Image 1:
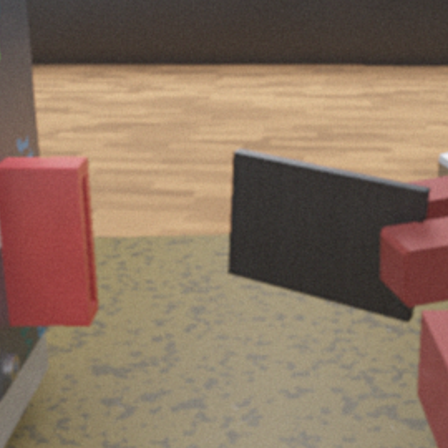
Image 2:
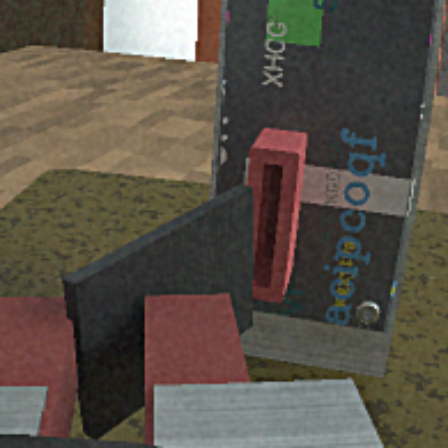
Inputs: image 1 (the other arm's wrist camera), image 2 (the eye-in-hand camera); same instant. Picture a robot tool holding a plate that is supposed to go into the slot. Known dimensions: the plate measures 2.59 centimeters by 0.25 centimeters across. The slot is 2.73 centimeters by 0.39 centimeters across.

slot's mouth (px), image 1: [88, 242]
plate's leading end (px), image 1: [232, 212]
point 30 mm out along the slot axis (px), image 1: [236, 242]
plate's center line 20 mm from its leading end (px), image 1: [325, 234]
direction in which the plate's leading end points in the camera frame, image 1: [-0.87, -0.23, 0.43]
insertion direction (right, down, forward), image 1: [-1.00, 0.00, 0.07]
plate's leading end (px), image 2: [247, 257]
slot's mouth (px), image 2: [267, 227]
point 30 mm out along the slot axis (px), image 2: [241, 290]
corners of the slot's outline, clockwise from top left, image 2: [263, 163], [283, 165], [270, 288], [251, 285]
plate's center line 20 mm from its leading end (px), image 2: [169, 307]
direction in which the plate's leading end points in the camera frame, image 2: [0.67, -0.37, 0.64]
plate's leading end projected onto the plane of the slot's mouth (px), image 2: [272, 200]
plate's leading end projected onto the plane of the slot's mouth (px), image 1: [87, 212]

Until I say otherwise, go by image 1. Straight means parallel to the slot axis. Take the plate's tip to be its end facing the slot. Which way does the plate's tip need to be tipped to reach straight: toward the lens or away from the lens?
Toward the lens, by 23°.

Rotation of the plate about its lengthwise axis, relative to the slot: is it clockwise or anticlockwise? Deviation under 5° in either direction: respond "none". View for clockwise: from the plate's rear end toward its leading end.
none

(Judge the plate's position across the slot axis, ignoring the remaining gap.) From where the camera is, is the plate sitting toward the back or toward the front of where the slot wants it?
front

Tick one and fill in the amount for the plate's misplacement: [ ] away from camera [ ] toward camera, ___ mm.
Toward camera, 1.3 mm

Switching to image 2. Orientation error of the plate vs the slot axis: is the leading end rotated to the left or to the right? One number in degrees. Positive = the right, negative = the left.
22

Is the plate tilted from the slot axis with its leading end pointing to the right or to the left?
right

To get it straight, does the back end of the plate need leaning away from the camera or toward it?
Toward the camera
